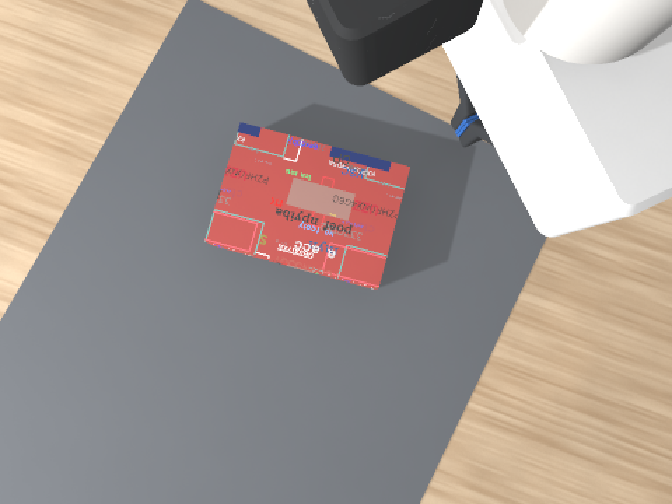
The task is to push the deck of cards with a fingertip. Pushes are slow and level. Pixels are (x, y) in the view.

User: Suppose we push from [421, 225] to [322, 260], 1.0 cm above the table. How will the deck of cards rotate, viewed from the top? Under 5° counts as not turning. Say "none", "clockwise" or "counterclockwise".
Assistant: clockwise
